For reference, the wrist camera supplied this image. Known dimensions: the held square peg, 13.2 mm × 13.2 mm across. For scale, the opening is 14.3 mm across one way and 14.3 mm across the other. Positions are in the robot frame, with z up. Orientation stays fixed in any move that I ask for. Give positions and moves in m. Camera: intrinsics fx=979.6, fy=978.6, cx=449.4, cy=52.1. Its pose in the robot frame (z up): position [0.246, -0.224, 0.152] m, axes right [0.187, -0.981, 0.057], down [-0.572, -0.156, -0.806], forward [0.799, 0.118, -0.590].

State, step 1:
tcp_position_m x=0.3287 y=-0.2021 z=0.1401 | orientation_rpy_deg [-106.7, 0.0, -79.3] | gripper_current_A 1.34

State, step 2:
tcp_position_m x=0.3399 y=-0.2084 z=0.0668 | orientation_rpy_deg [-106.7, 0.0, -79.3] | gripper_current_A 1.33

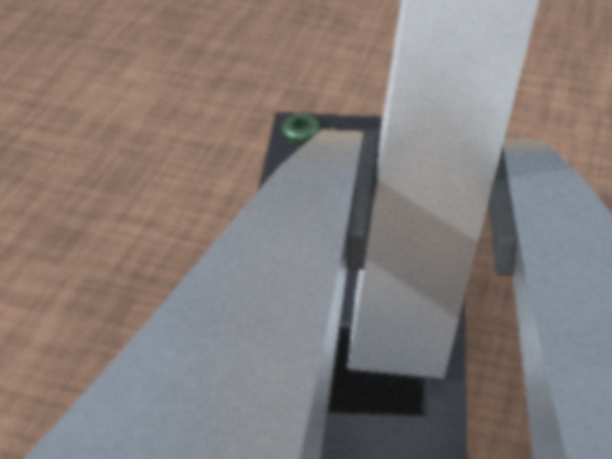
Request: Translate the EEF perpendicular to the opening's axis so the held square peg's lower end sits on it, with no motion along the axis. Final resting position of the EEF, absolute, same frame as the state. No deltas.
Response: x=0.3357 y=-0.2062 z=0.0668
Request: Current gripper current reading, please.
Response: 1.33 A
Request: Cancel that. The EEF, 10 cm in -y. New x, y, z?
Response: x=0.3399 y=-0.3084 z=0.0668
